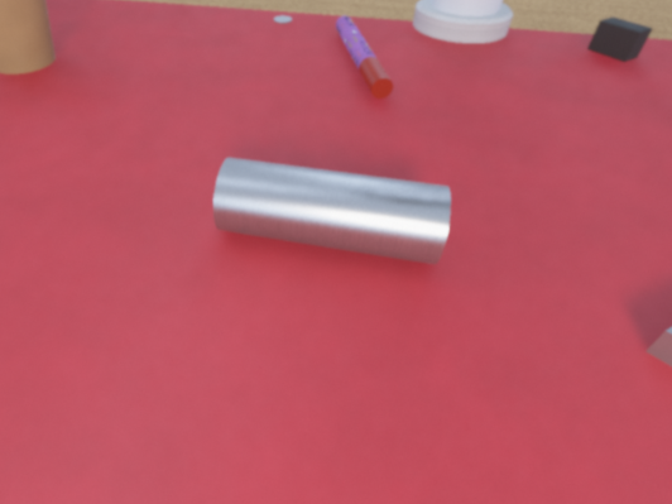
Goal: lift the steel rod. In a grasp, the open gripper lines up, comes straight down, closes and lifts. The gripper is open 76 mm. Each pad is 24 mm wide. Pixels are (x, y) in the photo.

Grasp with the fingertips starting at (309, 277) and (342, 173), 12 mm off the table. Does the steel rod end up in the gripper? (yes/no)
yes
